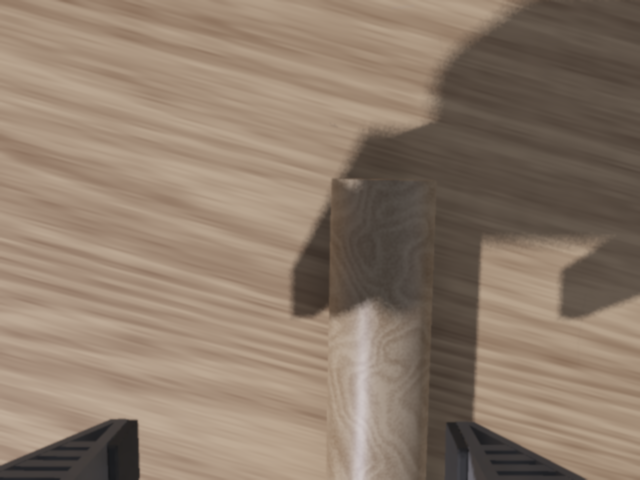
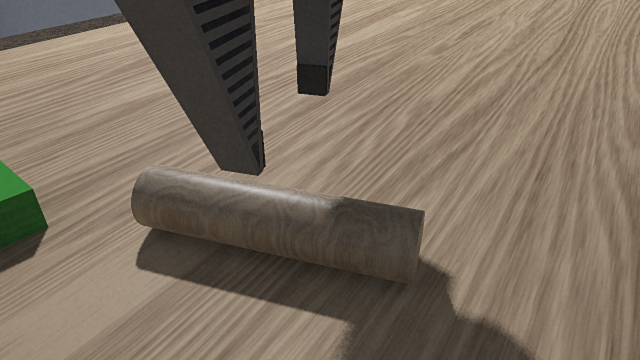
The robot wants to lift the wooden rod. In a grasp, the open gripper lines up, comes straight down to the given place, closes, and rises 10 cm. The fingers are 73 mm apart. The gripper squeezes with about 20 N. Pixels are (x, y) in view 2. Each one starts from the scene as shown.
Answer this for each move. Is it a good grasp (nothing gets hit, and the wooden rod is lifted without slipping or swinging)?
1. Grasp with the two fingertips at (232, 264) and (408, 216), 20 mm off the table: No.
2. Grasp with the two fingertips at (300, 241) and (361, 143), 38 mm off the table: No.
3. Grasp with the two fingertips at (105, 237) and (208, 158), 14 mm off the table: Yes.
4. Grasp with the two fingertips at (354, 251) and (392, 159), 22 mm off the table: No.
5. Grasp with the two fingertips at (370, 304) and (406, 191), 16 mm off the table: Yes.
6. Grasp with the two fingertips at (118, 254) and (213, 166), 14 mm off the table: Yes.
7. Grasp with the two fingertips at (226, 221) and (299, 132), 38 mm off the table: No.
